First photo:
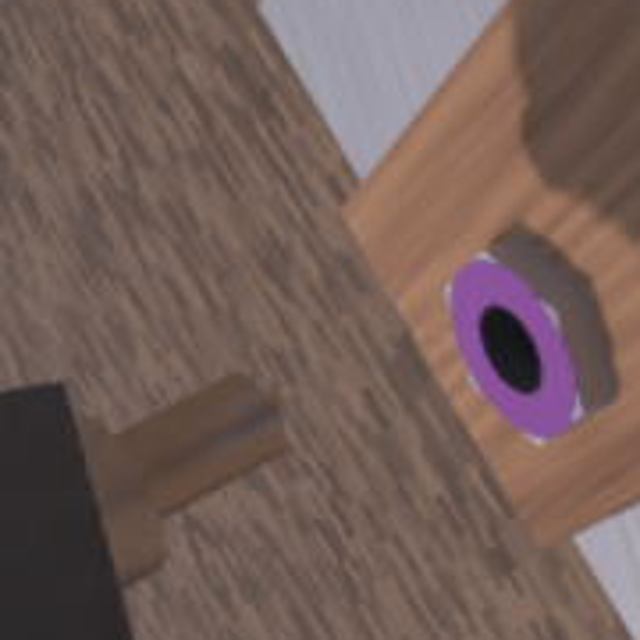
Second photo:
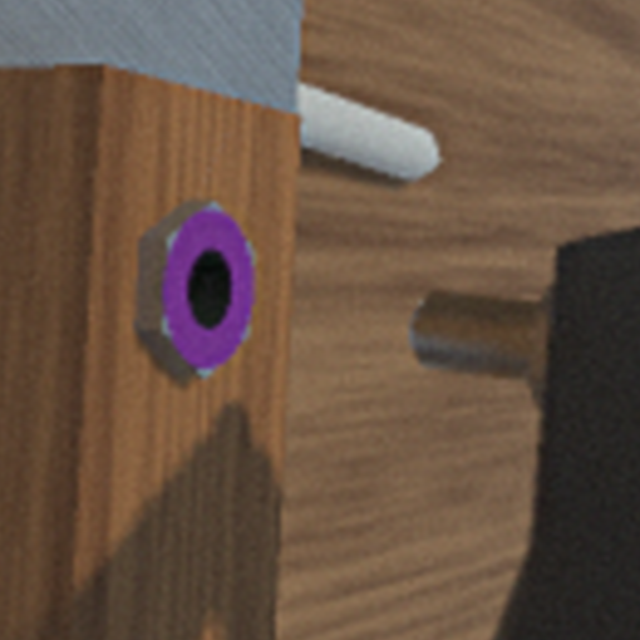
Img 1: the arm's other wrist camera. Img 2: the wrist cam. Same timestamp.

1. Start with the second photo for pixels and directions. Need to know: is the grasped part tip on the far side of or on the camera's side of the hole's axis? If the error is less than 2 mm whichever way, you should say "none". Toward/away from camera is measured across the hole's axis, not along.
far side

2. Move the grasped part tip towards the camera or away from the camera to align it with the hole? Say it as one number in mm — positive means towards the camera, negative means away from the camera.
2

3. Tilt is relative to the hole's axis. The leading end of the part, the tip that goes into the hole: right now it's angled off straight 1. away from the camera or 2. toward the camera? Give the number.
1

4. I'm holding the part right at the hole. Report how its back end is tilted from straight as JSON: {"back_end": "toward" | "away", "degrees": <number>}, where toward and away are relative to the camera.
{"back_end": "toward", "degrees": 4}

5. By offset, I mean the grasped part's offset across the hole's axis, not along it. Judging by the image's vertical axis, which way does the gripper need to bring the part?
Up

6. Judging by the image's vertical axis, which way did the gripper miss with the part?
Down

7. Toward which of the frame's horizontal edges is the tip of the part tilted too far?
Toward the top edge

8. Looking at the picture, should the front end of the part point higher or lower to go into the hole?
lower
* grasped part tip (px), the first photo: (266, 408)
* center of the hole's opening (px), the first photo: (510, 349)
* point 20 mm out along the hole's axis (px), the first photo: (218, 483)
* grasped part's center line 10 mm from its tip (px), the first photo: (124, 485)
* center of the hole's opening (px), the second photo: (209, 288)
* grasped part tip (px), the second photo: (423, 327)
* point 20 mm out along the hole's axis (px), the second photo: (461, 297)
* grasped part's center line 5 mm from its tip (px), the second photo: (486, 336)
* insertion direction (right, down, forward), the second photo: [-0.90, -0.02, 0.44]
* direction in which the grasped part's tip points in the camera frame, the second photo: [-0.86, -0.09, 0.51]
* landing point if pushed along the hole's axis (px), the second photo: (227, 319)
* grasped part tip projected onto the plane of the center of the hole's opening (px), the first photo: (503, 301)
